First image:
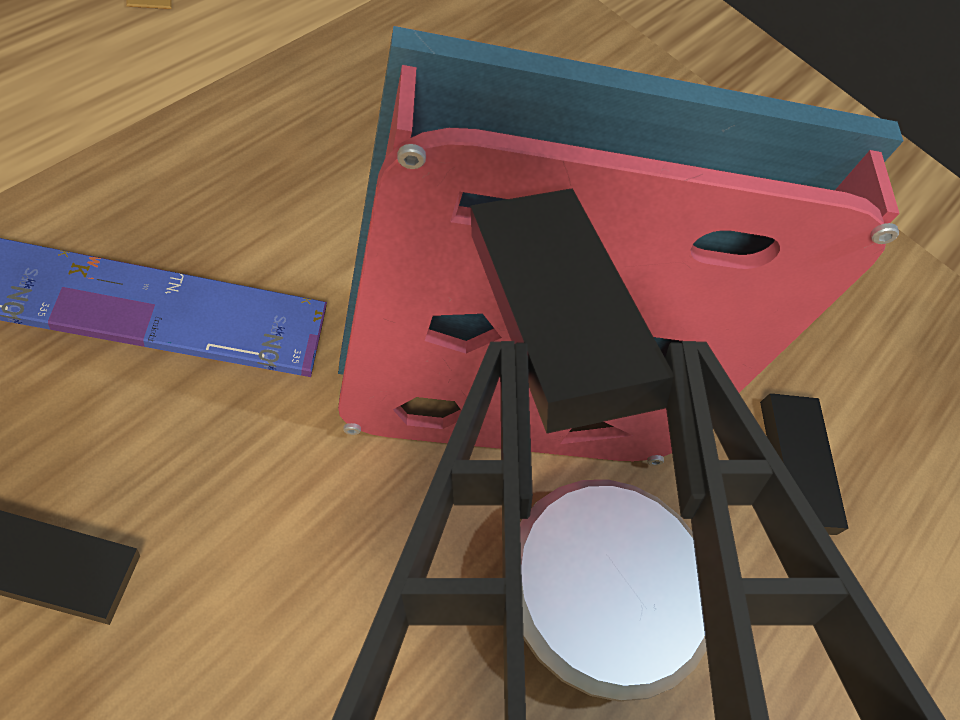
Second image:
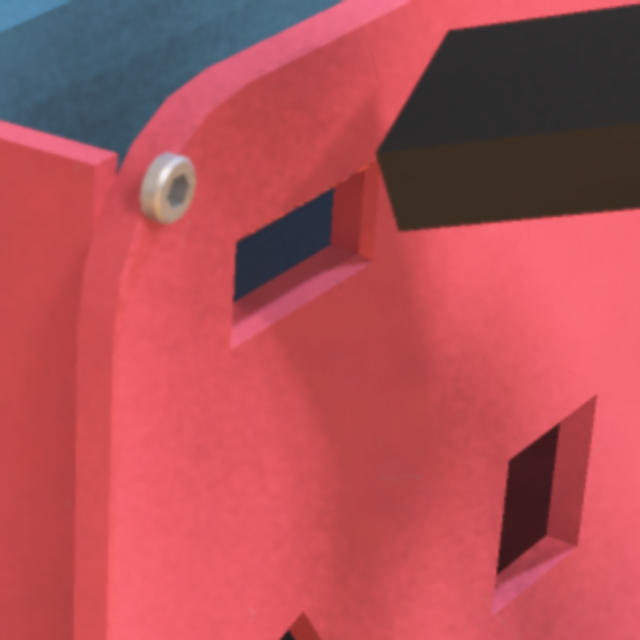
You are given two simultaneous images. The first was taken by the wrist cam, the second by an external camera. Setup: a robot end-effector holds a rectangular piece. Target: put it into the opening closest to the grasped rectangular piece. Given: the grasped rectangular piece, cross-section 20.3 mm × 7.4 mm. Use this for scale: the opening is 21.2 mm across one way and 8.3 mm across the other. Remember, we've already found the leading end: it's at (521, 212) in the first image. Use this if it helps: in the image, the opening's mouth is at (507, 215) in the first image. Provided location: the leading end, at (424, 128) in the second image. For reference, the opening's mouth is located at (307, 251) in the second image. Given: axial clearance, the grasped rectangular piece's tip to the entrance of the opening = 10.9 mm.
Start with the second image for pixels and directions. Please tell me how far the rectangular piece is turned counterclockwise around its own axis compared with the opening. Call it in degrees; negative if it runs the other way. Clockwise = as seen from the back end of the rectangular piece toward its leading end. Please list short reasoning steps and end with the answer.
Across its leading end, its midline runs from (412, 89) to (435, 167)
Matched to the opening, that would run from (415, 85) to (431, 171)
So it's rolled about 13° counterclockwise
Answer: +13
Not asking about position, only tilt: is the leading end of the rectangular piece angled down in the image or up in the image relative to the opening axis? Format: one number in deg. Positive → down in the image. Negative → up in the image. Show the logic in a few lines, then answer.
Leading end at (424, 128)
10 mm back along its center line: (540, 115)
If it were straight, that would be at (532, 156)
The difference has a component of 42.3 px up in the image
At about 12.68 px/mm, that's 42.3 / 12.68 = 3.3 mm
Its back end leans asin(3.3 / 10) = 19° that way, so its leading end points down in the image
Answer: +19
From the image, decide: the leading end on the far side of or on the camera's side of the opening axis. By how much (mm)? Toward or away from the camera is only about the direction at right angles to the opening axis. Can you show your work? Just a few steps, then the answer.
The second image: leading end at (424, 128), opening at (307, 251)
The first image: leading end at (521, 212), opening at (507, 215)
Let g be the gap along the axis, d the offset away from the second image's camera, and s the offset downward in the second image
s ≈ -12.6 mm
In the second image it looks 6.1 mm out along the axis: 0.88 g + 0.48 d + 0.01 s = 6.1
In the first image it looks 2.8 mm across the axis (right is positive): 0.77 d - 0.64 s = 2.8
Solving: g = 10.8 mm, d = -6.8 mm
Answer: Camera's side, 6.8 mm
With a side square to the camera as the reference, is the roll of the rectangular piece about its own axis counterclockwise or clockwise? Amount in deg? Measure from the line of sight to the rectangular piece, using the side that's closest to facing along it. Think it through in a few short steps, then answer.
Across its leading end, its midline runs from (412, 89) to (435, 167)
Square to the camera, that would run from (420, 83) to (427, 173)
So it's rolled about 28° counterclockwise
Answer: Counterclockwise, 28 degrees
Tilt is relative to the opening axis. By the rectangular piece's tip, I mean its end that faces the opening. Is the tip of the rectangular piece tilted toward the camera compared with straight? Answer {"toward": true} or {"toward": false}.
{"toward": true}
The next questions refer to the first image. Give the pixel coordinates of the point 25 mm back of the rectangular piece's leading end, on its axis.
(560, 296)
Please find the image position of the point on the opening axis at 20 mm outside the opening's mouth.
(507, 291)
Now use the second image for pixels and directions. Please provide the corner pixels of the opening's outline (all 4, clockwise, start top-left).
(241, 247), (374, 171), (368, 255), (237, 335)
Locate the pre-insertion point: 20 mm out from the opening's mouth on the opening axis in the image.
(509, 310)
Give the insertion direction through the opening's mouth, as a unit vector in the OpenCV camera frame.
[-0.75, -0.32, 0.57]
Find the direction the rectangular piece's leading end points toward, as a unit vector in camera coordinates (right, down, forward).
[-0.83, 0.01, 0.56]
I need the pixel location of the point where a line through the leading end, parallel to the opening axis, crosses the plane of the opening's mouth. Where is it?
(312, 100)
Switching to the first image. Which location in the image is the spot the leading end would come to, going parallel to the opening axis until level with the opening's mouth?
(521, 170)
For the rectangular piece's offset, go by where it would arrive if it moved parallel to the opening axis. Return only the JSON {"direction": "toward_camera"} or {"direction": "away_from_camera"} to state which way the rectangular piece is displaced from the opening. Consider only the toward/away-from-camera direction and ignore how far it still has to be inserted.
{"direction": "toward_camera"}
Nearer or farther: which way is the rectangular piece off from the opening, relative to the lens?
Nearer
